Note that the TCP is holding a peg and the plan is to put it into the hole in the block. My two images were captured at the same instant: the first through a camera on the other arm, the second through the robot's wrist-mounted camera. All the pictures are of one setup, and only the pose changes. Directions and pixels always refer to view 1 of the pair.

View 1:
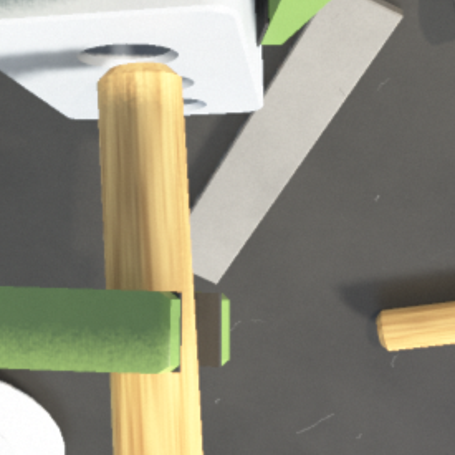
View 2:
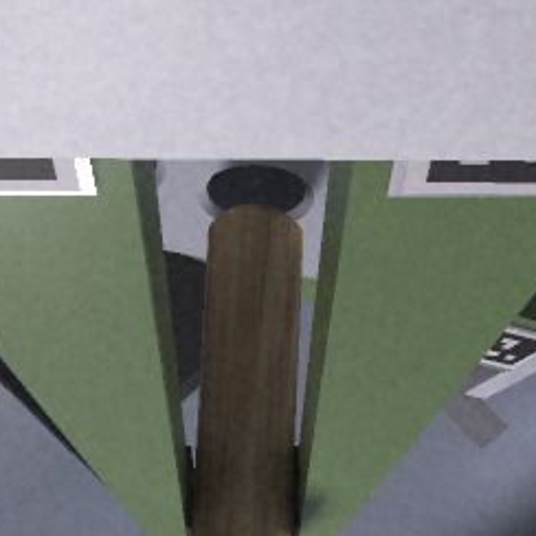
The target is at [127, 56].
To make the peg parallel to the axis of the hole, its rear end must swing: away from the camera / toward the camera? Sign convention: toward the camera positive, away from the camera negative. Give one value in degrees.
1
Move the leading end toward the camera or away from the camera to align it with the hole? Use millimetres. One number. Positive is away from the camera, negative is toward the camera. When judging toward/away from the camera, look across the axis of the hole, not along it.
1.1
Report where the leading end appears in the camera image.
[138, 68]
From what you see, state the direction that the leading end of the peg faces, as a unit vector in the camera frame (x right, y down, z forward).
[-0.05, -0.99, 0.11]

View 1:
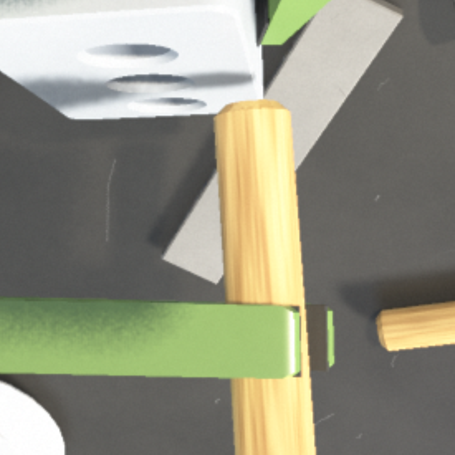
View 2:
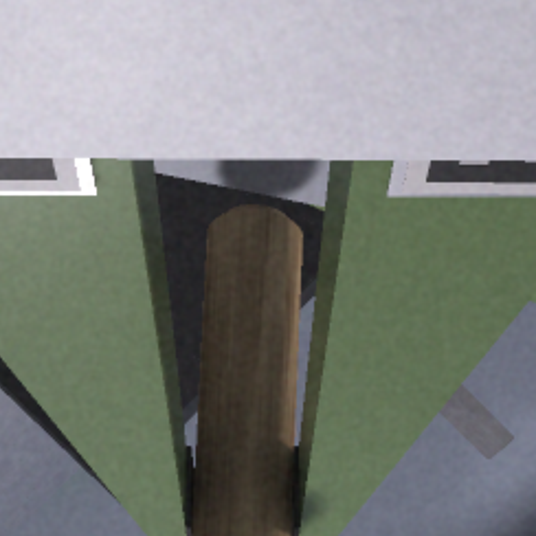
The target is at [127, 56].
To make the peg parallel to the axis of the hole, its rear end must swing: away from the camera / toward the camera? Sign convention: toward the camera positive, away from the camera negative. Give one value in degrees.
1
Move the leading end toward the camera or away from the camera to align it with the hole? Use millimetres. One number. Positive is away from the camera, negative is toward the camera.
-19.3
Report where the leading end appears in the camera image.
[251, 104]
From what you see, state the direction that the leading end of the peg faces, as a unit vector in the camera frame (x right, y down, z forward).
[-0.05, -0.99, 0.11]

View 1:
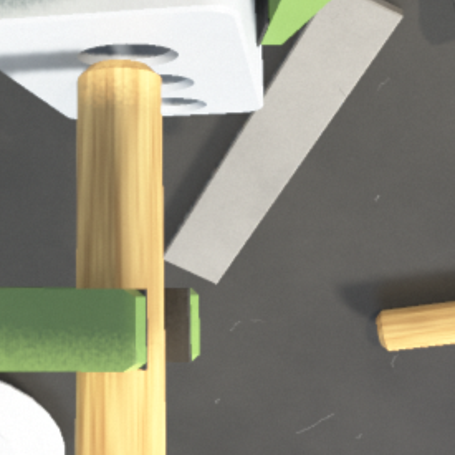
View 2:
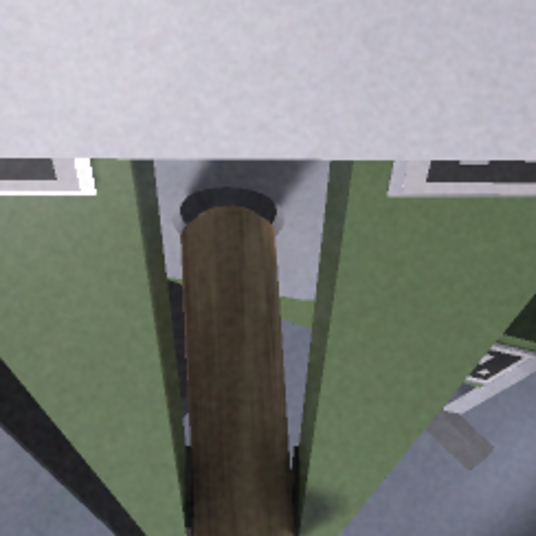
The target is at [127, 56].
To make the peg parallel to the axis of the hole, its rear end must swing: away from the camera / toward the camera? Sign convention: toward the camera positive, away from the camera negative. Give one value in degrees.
-3
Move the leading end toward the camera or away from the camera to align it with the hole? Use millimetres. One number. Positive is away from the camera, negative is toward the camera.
-1.0
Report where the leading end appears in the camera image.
[119, 68]
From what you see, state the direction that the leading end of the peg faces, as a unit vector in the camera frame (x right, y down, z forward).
[0.00, -0.98, 0.18]

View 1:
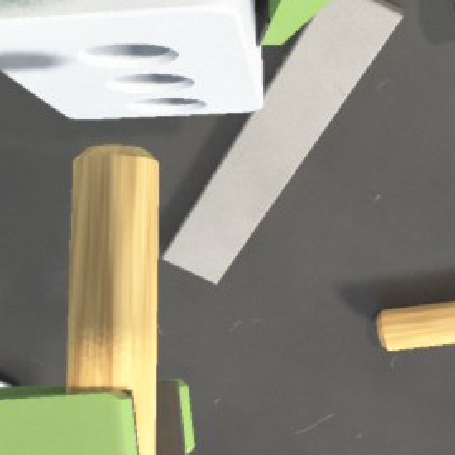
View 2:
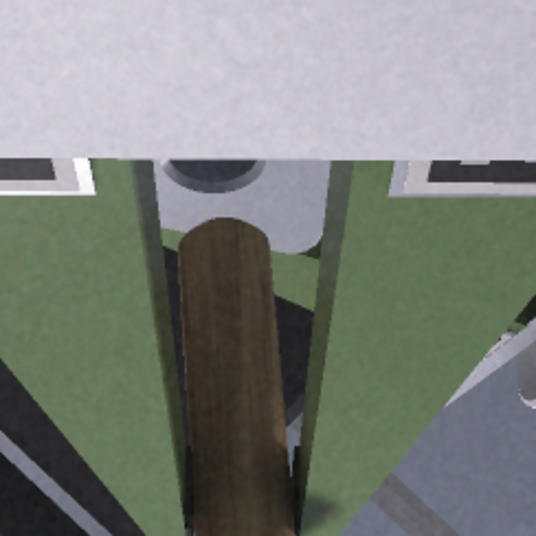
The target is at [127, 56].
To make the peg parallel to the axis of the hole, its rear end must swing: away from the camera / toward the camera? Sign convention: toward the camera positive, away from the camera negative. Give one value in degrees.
-3
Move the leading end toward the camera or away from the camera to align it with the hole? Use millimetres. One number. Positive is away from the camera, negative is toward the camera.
0.8
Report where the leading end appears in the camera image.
[116, 151]
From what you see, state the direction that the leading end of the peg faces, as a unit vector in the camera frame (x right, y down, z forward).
[0.02, -0.98, 0.18]

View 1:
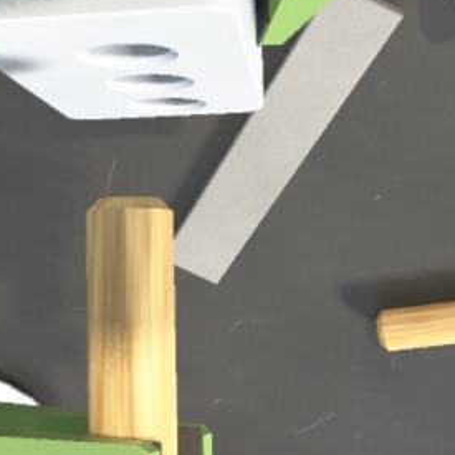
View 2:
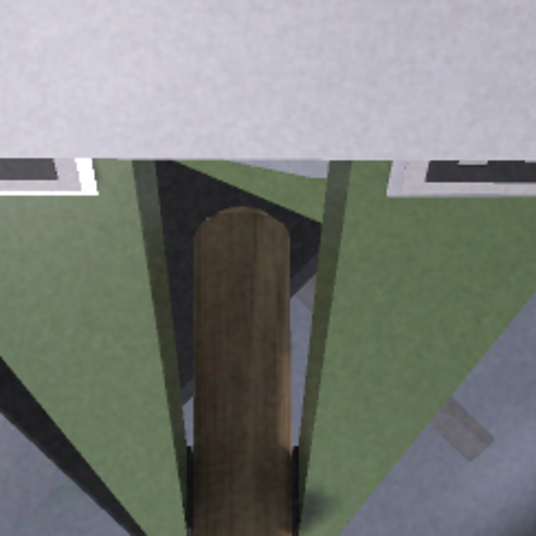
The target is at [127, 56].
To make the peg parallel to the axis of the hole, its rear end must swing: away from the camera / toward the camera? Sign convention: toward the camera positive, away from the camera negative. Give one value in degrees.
0
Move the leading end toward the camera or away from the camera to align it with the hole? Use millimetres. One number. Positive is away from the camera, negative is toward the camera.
0.0
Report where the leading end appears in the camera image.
[129, 199]
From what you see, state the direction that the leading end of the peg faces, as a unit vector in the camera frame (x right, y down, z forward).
[-0.01, -0.99, 0.13]
